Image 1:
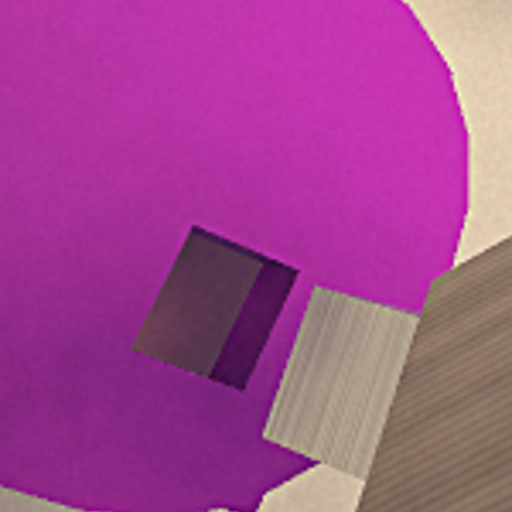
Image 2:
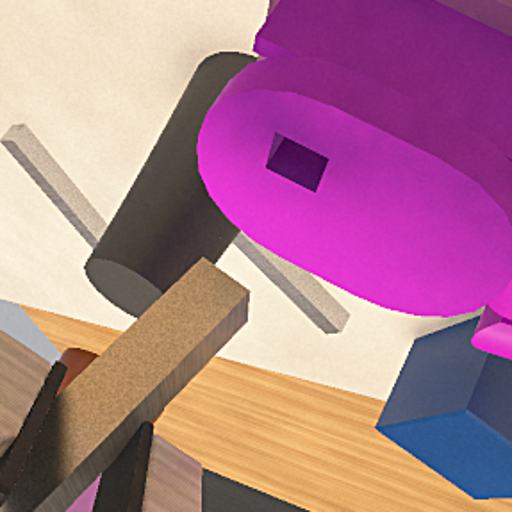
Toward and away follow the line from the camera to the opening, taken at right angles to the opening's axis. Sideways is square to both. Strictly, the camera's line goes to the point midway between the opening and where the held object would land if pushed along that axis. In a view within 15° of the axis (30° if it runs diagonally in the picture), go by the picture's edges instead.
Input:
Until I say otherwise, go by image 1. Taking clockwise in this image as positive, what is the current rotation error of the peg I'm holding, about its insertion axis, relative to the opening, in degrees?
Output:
-8°
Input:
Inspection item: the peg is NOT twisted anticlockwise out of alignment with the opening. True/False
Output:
False
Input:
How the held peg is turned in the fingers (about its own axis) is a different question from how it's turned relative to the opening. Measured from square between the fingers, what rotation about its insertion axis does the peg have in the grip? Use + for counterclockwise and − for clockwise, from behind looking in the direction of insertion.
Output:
28°
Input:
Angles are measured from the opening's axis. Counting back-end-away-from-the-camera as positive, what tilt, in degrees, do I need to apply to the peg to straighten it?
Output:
-13 degrees
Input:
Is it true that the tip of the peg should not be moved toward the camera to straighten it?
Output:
Yes
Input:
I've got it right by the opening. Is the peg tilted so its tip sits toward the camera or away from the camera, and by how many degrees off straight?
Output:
Tip toward the camera, 13°
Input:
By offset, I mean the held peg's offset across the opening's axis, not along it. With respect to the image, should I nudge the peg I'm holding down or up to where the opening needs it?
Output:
up
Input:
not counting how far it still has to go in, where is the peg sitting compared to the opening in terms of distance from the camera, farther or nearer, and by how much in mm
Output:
nearer, 1.0 mm
